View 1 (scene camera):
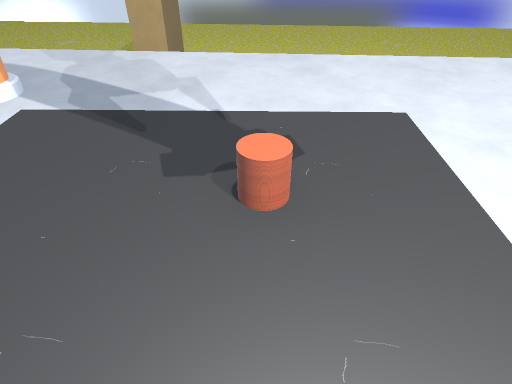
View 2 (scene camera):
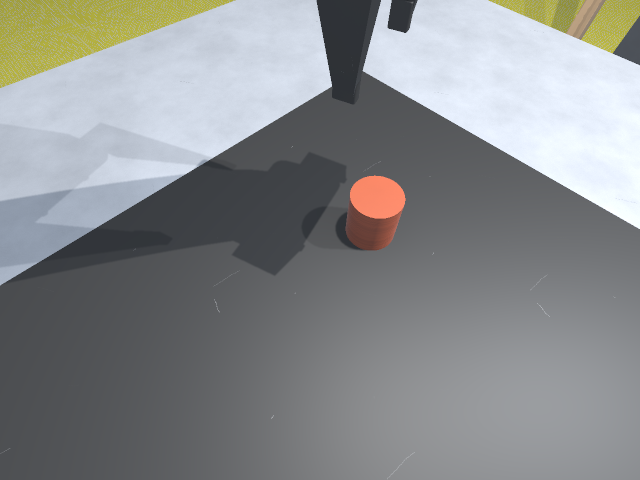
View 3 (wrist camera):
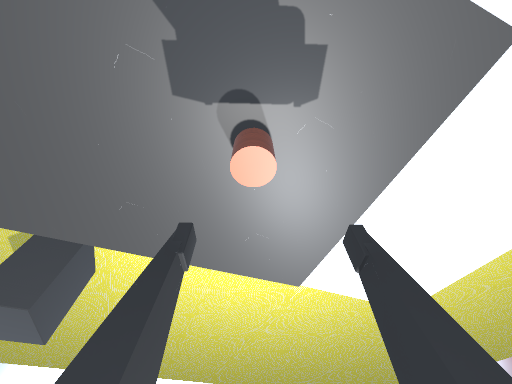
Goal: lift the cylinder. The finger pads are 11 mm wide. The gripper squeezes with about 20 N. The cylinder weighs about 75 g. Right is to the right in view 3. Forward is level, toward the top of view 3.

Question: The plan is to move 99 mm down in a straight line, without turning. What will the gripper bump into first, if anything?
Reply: Nothing
